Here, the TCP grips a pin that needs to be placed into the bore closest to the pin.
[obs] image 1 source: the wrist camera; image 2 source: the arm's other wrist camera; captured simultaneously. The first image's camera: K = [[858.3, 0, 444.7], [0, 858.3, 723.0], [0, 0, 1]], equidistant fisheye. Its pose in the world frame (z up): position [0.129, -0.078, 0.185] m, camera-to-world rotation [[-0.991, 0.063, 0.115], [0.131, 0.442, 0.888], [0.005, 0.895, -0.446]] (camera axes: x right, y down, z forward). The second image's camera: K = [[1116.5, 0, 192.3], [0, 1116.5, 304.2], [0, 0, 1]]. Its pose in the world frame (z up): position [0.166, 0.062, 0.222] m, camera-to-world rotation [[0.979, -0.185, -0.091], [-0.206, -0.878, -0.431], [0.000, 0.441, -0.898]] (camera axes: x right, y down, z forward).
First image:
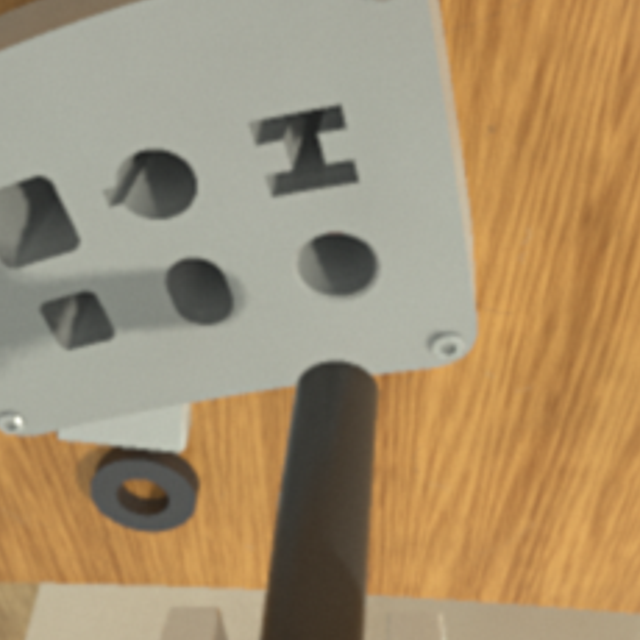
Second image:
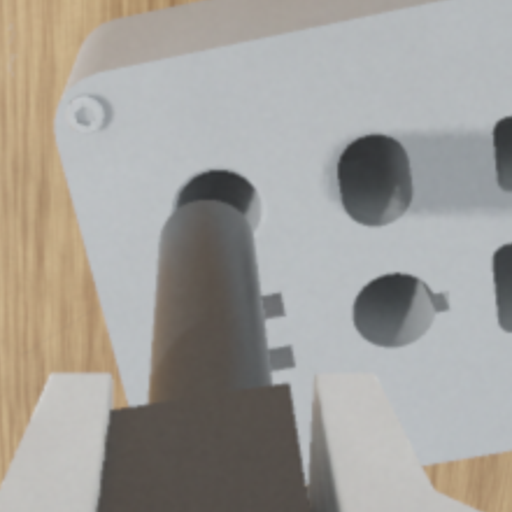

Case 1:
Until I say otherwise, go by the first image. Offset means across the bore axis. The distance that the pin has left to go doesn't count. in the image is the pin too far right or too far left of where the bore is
too far right

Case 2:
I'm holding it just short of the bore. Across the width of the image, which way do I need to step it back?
To the left.

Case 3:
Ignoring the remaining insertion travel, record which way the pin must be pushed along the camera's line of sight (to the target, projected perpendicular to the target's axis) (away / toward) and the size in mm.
Toward, 5 mm

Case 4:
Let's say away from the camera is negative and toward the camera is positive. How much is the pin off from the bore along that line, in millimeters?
-5 mm

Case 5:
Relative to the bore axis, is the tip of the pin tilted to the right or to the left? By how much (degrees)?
0 degrees
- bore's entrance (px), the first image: [336, 267]
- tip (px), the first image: [337, 392]
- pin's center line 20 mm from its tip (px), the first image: [326, 489]
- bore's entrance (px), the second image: [219, 211]
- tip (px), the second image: [206, 244]
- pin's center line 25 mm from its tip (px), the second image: [209, 333]
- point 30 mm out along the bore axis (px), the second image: [223, 296]
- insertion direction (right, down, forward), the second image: [0.00, -0.44, 0.90]
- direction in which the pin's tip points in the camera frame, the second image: [0.00, -0.44, 0.90]
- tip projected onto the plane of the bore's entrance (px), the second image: [204, 177]
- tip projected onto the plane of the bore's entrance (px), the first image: [349, 294]
